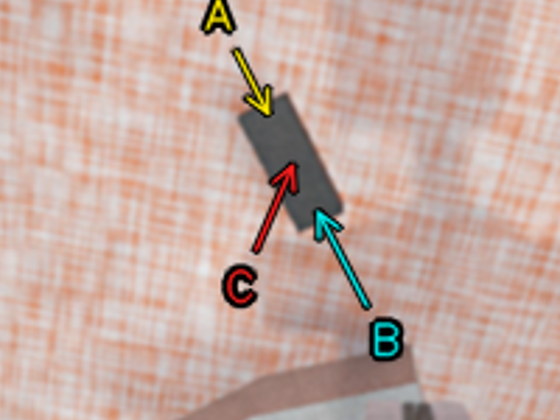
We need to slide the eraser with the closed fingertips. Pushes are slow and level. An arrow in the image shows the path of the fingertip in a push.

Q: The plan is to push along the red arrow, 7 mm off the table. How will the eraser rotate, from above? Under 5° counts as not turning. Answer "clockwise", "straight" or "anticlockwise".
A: anticlockwise
